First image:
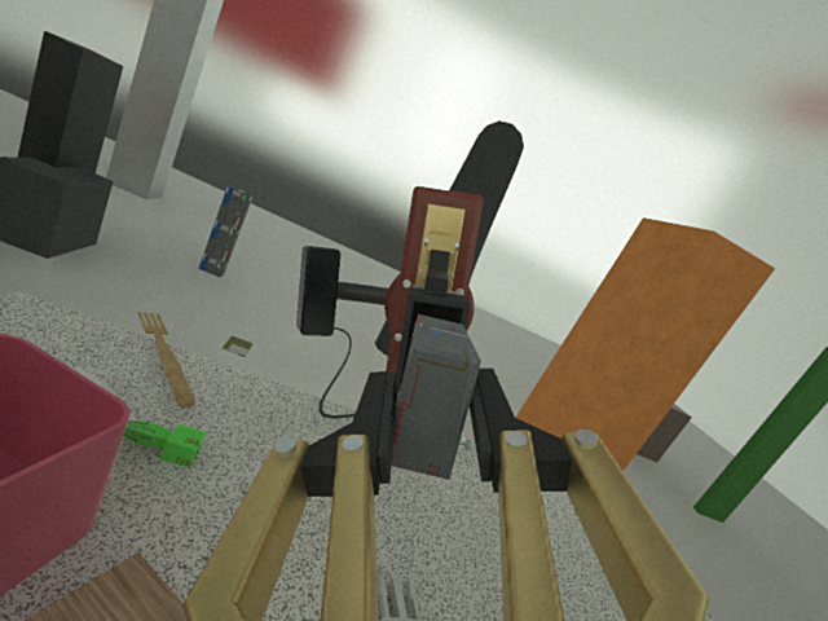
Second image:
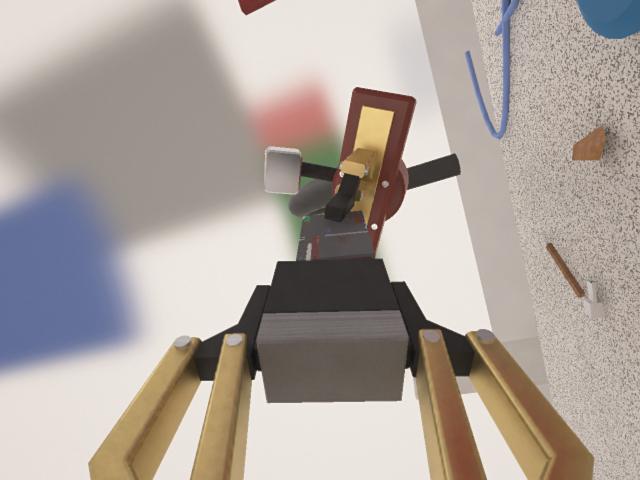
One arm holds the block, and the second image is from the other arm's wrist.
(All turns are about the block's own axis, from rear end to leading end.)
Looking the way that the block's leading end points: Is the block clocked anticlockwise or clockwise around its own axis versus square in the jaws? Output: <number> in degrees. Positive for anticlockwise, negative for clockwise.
-16
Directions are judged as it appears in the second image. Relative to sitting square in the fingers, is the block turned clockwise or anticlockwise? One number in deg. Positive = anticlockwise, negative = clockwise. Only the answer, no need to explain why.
16
